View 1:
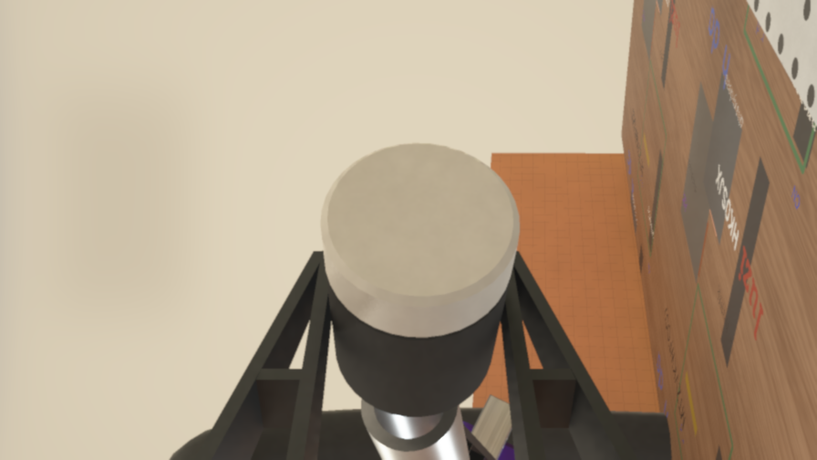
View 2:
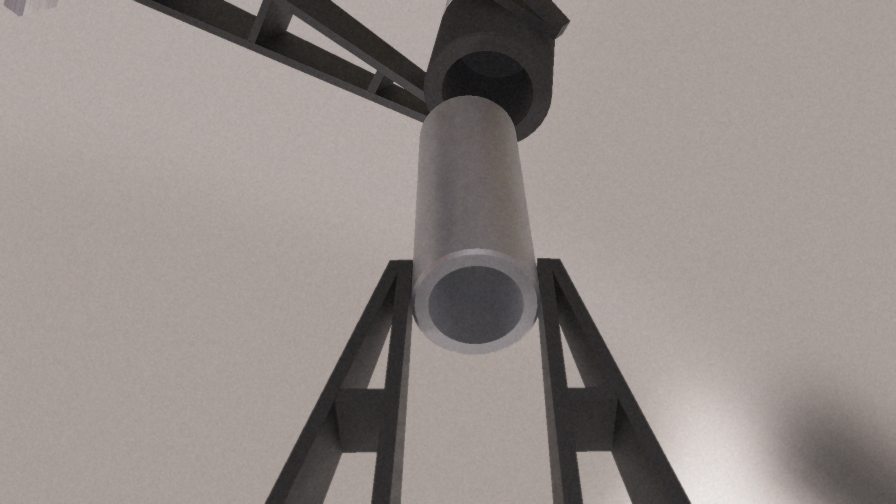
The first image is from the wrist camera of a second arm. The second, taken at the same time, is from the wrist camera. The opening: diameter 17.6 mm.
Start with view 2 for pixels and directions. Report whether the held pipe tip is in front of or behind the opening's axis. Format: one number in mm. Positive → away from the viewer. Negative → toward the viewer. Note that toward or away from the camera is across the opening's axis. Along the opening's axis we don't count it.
-0.3
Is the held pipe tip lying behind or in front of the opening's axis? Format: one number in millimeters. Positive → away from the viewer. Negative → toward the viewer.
-0.3
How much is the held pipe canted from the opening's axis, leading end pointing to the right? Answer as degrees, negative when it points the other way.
-6
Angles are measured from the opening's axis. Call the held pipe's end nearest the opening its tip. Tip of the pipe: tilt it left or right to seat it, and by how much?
Right by 6°
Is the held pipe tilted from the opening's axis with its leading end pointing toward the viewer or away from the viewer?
Away
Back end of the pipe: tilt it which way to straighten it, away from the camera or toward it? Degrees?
Away from the camera, 6°
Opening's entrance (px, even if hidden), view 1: (414, 343)
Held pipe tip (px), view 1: (409, 403)
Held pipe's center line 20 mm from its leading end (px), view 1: (420, 437)
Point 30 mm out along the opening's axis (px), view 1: (410, 416)
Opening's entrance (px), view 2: (487, 93)
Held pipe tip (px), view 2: (467, 140)
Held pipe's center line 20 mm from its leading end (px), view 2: (470, 195)
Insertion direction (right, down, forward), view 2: [0.11, -0.60, 0.79]
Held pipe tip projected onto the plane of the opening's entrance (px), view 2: (477, 90)
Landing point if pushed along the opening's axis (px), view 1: (411, 354)
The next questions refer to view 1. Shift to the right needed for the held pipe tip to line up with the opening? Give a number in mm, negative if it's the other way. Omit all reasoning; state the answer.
0.3
